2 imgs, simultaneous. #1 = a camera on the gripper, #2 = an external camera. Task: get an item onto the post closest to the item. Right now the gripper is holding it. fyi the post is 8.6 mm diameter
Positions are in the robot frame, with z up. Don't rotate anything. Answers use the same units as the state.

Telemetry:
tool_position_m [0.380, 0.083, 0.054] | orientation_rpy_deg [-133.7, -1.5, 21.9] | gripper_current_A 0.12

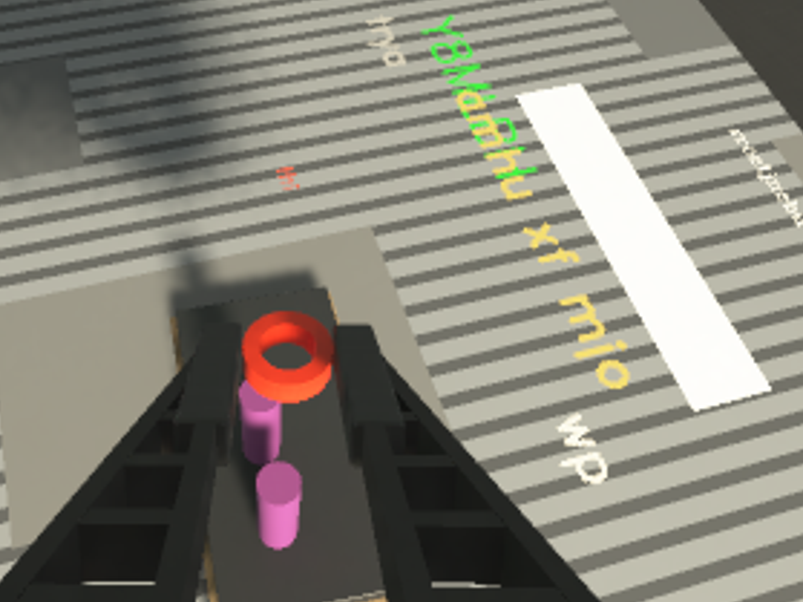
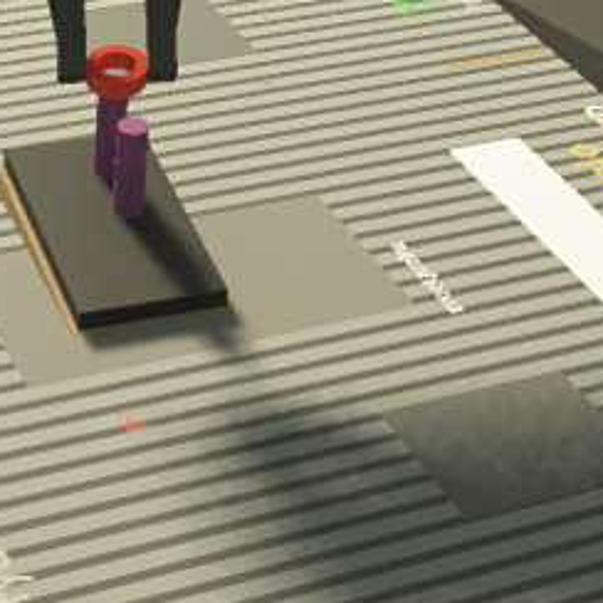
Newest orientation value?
[-133.7, -1.5, 21.9]
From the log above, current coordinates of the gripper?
[0.380, 0.083, 0.054]
